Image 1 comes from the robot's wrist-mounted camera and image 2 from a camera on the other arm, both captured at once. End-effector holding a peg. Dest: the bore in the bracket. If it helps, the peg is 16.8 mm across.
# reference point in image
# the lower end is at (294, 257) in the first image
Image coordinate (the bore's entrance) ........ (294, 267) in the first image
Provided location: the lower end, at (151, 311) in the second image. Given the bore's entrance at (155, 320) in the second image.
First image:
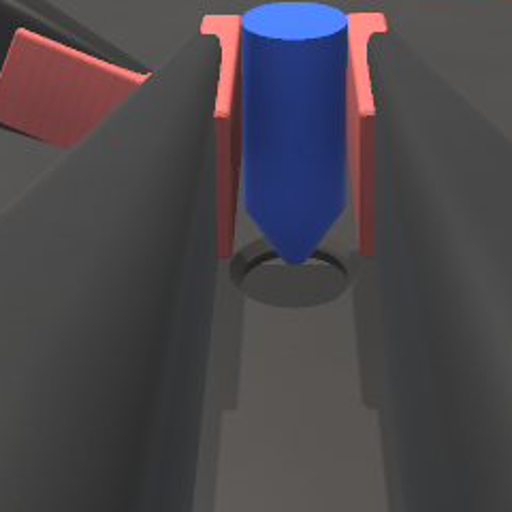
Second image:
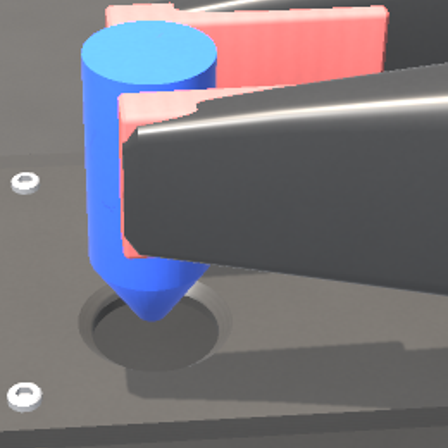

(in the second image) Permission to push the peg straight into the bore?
Yes. It's lined up and straight, so guide it straight in.
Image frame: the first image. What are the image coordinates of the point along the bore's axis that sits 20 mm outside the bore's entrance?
(293, 154)
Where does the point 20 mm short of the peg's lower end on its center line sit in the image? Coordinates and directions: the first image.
(294, 143)
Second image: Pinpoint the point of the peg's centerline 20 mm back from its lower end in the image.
(150, 191)
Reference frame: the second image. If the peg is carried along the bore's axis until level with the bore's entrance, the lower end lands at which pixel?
(151, 320)
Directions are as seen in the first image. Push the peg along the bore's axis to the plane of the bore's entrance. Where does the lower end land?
(294, 266)
